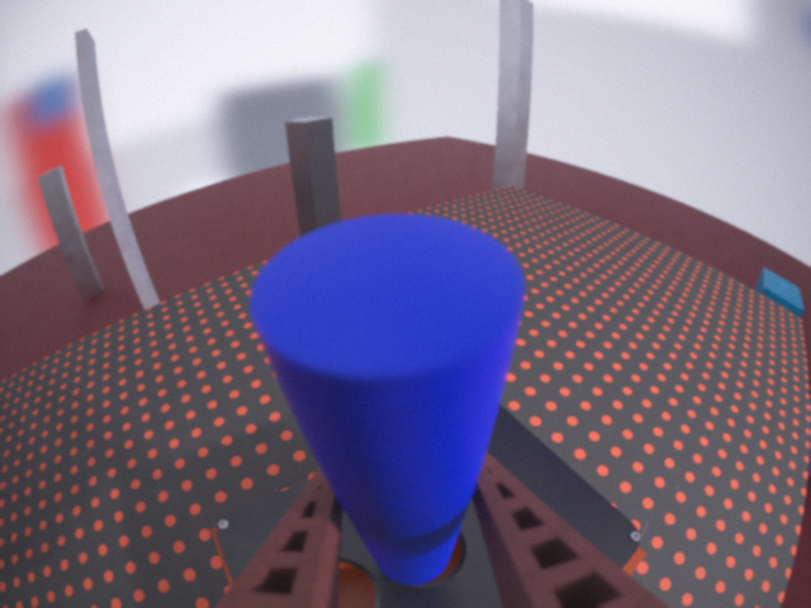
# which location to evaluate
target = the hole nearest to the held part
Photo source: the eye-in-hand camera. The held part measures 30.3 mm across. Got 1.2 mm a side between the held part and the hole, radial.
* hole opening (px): [423, 548]
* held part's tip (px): [412, 550]
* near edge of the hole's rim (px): [422, 583]
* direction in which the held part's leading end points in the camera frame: [0.04, 0.78, 0.62]
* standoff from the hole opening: 9.5 mm
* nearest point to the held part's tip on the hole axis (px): [424, 542]
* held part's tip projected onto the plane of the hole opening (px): [412, 555]
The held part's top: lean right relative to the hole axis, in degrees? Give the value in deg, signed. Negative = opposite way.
-1.0
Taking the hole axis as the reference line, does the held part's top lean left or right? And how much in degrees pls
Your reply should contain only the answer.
1.0° left
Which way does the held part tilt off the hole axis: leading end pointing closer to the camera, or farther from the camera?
farther
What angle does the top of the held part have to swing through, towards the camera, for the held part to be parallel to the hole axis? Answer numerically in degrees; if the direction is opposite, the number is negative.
-3.3
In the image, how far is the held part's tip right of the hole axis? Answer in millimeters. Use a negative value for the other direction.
-4.6
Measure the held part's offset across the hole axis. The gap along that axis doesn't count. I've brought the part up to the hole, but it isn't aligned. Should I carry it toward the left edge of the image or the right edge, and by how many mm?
The right edge, 4.6 mm
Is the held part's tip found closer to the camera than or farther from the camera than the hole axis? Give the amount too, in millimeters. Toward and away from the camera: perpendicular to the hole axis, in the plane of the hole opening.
3.7 mm closer
